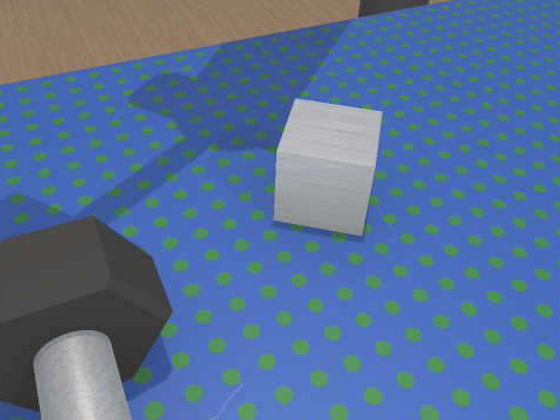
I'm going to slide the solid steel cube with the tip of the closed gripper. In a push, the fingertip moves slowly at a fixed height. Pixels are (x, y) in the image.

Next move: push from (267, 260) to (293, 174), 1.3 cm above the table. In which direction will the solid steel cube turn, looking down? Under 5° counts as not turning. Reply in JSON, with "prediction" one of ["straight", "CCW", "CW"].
{"prediction": "CW"}
